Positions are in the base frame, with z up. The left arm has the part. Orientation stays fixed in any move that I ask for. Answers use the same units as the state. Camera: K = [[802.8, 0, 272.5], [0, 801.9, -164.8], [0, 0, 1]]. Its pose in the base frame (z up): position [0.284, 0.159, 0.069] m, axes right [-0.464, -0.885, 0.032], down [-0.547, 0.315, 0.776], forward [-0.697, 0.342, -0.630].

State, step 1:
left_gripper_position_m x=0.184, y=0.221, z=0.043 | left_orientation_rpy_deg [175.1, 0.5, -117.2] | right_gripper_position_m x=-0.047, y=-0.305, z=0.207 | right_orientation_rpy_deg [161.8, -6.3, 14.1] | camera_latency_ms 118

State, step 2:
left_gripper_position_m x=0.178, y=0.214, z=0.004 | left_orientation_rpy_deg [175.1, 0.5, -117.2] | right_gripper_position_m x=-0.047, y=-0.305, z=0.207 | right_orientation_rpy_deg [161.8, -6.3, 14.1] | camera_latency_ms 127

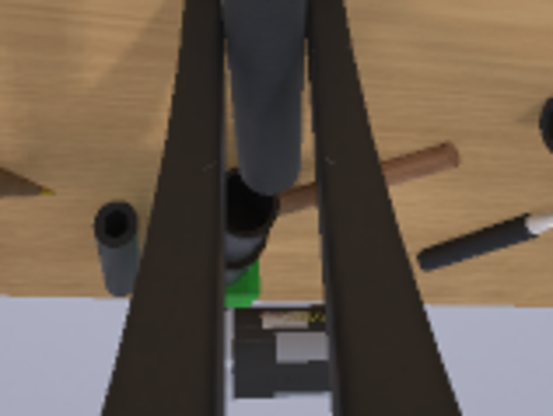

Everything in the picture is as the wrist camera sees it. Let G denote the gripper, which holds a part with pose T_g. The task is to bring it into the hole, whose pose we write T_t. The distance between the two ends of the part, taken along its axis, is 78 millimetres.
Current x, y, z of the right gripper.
x=-0.047, y=-0.305, z=0.207
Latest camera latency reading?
127 ms
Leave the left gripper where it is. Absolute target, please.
x=0.178, y=0.214, z=0.004
